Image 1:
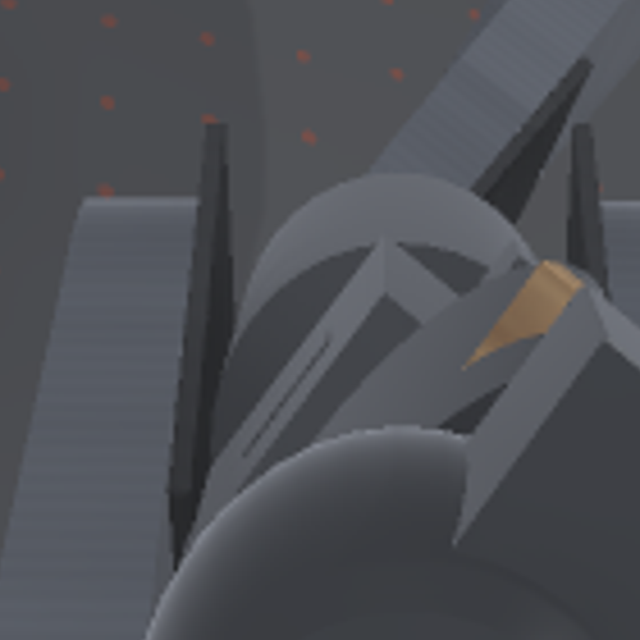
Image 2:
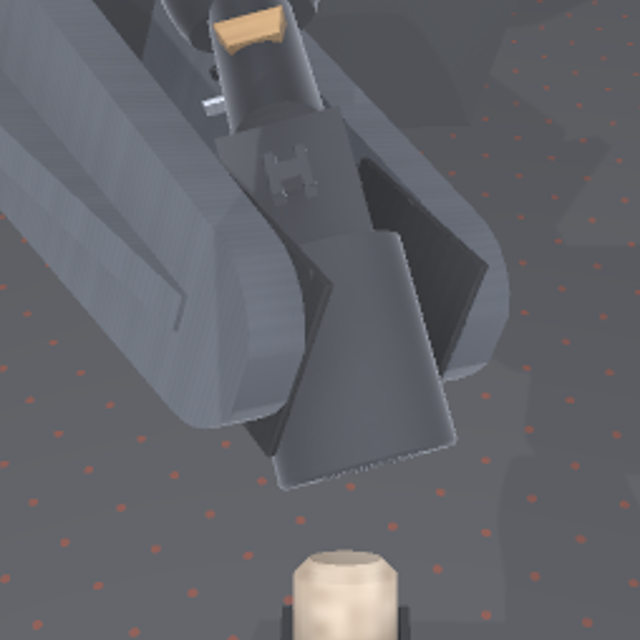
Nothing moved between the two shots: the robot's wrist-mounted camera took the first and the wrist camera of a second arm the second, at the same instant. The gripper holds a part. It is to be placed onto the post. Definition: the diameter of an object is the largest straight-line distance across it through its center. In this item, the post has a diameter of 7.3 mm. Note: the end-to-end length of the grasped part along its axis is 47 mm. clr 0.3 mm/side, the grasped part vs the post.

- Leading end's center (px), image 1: (397, 335)
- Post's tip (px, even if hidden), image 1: (451, 360)
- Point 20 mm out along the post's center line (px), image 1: (398, 336)
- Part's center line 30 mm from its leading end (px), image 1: (402, 583)
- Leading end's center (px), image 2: (369, 467)
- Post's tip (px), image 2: (345, 557)
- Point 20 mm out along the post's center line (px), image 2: (344, 277)
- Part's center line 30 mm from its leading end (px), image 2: (268, 86)
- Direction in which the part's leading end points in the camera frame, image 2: [0.25, 0.94, -0.22]
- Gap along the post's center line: 6.3 mm
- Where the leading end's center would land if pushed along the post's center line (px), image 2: (369, 556)
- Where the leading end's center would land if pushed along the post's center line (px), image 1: (414, 343)
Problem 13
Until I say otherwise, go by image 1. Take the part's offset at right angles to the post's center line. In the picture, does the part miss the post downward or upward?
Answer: It misses upward in the picture.
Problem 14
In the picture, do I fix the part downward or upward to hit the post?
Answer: Fix it downward in the picture.
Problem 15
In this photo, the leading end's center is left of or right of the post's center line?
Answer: Left
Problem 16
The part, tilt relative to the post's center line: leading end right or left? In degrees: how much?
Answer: Left, 7 deg
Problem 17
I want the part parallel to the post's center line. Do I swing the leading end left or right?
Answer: Right
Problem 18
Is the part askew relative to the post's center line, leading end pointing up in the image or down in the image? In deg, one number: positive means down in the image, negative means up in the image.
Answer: -15
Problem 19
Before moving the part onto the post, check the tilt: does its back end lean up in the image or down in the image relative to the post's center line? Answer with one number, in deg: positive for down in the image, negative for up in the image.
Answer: +15
